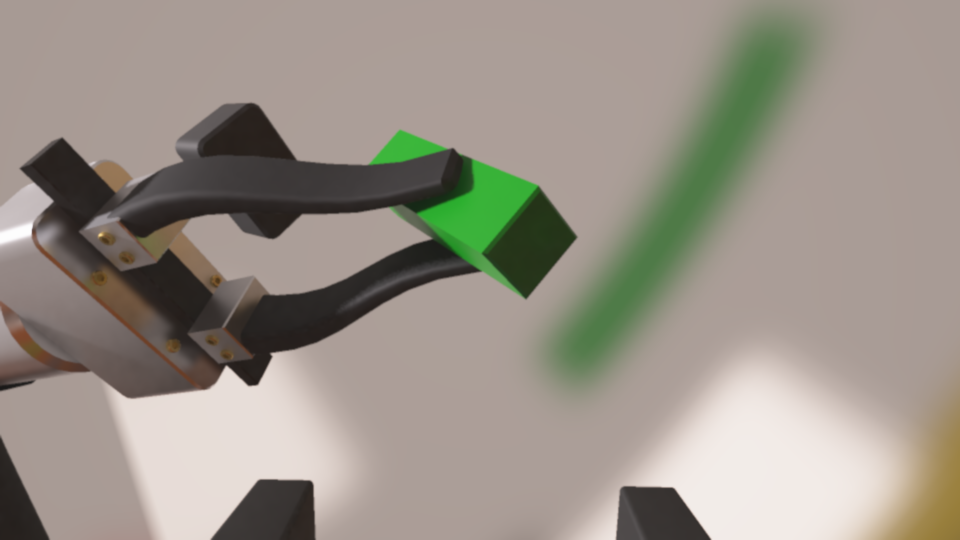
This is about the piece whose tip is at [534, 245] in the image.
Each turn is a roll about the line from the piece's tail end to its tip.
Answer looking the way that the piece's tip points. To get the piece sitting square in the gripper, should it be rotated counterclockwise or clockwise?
Counterclockwise
